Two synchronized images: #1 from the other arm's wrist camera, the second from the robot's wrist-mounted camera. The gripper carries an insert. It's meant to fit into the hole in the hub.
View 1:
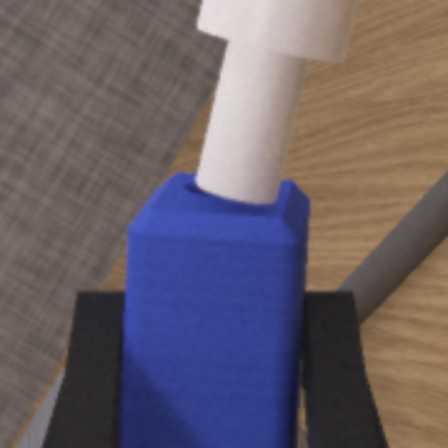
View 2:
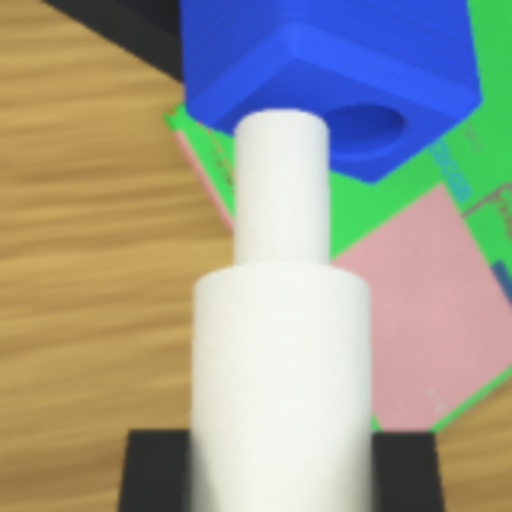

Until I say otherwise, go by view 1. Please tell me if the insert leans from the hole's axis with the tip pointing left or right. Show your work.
Tip at [235, 192]
10 mm back along its center line: [258, 93]
If it were straight, that would be at [240, 90]
The difference has a component of 18.7 px right
At about 10.29 px/mm, that's 18.7 / 10.29 = 1.8 mm
Its tail end leans asin(1.8 / 10) = 10° that way, so its tip points left
Answer: left
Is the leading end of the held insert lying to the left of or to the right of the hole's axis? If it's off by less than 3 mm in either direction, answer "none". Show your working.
Tip at [235, 192], hole at [228, 188]
Gap along the axis ≈ 1.2 mm
Pushed straight in, it lands at [234, 205]
Its miss has a component of 6.7 px right
Scale that way ≈ 9.96 px/mm
Offset = 6.7 / 9.96 = 0.7 mm
Answer: none
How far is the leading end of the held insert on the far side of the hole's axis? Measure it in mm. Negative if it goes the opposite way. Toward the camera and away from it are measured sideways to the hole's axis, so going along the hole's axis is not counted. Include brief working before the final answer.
View 1: tip at [235, 192], hole at [228, 188]
View 2: tip at [281, 127], hole at [358, 133]
Let g be the gap along the axis, d the offset away from view 1's camera, and s the offset to the right in view 1
s ≈ 0.7 mm
In view 1 it looks -0.4 mm out along the axis: 0.98 g + 0.2 d = -0.4
In view 2 it looks -6.5 mm across the axis (right is positive): 0.79 d - 0.61 s = -6.5
Solving: g = 1.2 mm, d = -7.7 mm
Answer: -7.7
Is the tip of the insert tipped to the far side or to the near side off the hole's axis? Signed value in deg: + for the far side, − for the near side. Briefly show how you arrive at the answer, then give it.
Tip at [235, 192]
10 mm back along its center line: [258, 93]
If it were straight, that would be at [240, 90]
The difference has a component of 0.4 px to the far side
At about 1.4 px/mm, that's 0.4 / 1.4 = 0.3 mm
Its tail end leans asin(0.3 / 10) = 2° that way, so its tip points to the near side
Answer: -2
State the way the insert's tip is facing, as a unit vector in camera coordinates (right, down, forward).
[-0.23, 0.97, 0.05]
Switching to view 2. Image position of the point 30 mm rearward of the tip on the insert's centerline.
[281, 472]
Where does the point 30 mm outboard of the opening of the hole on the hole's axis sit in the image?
[393, 449]
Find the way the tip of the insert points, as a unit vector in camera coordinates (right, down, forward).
[0.01, -0.91, 0.41]
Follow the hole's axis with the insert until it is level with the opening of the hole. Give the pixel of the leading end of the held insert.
[280, 115]
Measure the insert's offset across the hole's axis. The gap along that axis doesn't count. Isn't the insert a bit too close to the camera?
Yes
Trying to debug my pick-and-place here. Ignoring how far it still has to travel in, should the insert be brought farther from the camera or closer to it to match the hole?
Farther
